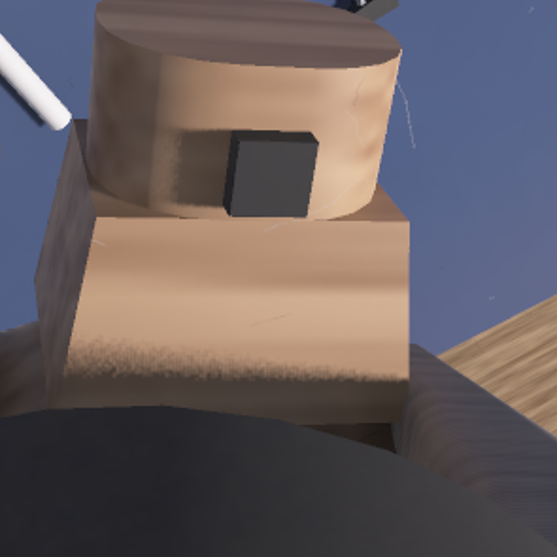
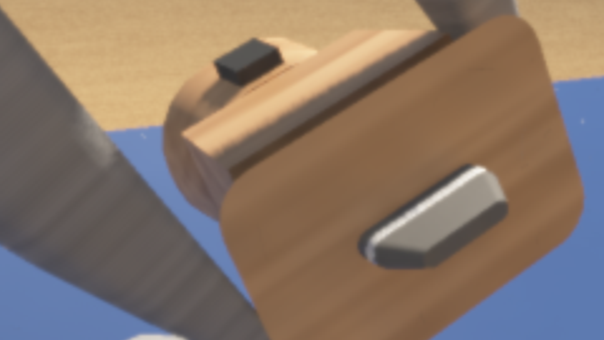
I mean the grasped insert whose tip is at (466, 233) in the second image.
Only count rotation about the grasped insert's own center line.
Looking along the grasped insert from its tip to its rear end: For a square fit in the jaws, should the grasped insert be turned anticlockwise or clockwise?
anticlockwise
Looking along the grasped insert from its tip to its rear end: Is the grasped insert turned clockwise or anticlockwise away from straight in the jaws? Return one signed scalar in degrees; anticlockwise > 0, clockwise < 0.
-12
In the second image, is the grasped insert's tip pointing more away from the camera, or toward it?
toward
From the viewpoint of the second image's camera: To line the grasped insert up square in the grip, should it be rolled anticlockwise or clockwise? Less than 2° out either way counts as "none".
anticlockwise
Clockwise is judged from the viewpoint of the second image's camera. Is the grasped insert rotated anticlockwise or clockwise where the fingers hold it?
clockwise
